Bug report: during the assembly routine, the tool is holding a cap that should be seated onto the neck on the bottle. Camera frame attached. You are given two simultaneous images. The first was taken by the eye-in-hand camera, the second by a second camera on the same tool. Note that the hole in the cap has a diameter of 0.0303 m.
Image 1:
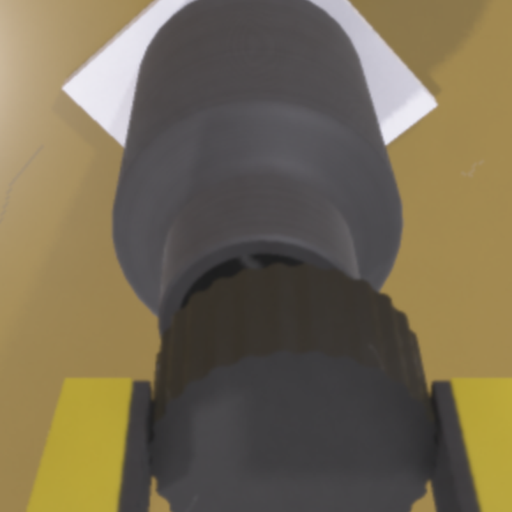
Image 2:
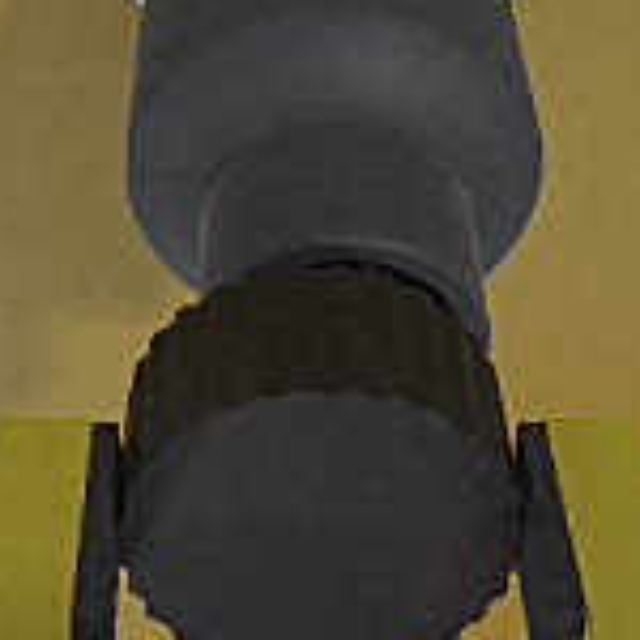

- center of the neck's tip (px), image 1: [262, 326]
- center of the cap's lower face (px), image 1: [288, 368]
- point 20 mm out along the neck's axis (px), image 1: [266, 418]
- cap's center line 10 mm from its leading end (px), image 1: [290, 422]
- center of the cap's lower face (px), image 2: [313, 413]
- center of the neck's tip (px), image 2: [342, 350]
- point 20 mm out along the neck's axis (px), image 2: [351, 509]
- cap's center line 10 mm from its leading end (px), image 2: [317, 489]
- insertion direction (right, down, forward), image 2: [0.01, -0.62, 0.79]
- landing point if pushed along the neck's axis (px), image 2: [311, 345]
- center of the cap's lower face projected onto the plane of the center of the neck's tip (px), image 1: [284, 330]

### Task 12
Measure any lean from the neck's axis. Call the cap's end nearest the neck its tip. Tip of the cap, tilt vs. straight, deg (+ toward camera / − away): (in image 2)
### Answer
-5°

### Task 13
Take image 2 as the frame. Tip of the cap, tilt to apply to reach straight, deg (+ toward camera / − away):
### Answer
5°

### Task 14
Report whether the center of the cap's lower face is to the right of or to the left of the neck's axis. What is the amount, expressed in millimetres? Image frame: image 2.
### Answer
3.2 mm left

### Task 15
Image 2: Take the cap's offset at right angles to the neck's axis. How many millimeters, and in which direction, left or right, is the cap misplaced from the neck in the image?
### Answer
3.2 mm, left

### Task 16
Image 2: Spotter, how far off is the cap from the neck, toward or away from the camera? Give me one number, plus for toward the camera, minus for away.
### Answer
+0.8 mm
